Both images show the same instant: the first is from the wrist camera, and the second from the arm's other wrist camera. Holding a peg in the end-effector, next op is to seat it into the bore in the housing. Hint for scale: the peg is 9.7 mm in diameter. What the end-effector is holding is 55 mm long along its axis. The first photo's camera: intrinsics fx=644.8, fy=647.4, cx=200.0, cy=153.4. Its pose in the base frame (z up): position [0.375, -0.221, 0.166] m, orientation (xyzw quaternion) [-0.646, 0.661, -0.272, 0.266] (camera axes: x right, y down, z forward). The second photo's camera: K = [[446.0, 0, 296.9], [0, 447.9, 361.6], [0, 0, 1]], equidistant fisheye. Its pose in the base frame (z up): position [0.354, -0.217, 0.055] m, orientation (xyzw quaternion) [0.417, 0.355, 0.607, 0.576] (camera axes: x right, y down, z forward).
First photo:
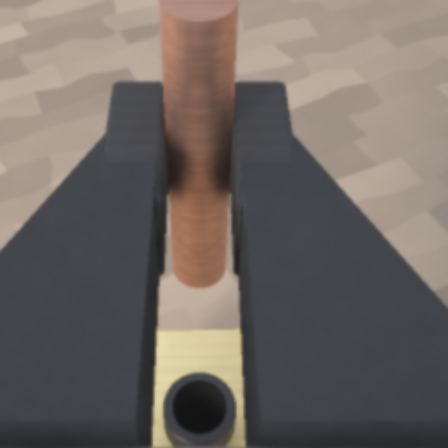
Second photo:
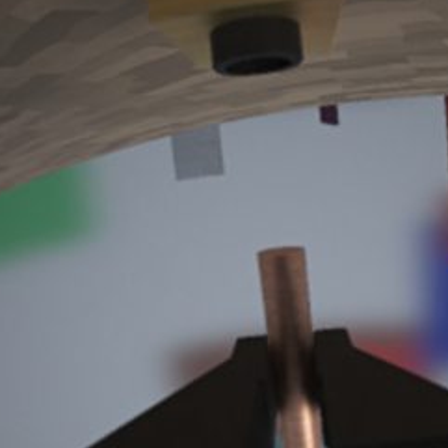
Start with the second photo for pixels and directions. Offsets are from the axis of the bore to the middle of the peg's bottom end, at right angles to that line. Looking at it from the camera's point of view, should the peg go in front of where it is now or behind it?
front
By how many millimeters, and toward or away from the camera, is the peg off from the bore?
11 mm away from the camera.
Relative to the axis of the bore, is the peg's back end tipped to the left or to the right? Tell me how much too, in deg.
0°
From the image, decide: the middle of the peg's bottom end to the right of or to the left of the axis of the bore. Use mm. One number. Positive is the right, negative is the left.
0
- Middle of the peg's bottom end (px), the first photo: (199, 265)
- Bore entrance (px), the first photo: (199, 406)
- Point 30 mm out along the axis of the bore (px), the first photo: (199, 332)
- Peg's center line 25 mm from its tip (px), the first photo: (199, 170)
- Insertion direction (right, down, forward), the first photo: [0.00, 0.70, 0.71]
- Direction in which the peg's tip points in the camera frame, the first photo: [0.00, 0.70, 0.71]
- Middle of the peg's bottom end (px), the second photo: (280, 250)
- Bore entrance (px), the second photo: (258, 65)
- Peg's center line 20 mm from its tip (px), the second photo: (291, 343)
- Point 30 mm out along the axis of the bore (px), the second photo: (276, 234)
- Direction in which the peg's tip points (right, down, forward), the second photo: [-0.10, -0.91, -0.40]
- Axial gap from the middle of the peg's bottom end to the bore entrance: 35 mm
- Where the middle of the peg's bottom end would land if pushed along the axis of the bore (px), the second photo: (262, 78)
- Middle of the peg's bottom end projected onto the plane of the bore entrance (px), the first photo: (199, 358)
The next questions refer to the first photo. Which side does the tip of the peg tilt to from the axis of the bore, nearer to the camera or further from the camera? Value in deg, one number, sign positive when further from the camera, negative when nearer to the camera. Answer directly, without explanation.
0
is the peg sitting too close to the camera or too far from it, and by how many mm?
too far from the camera, 11 mm
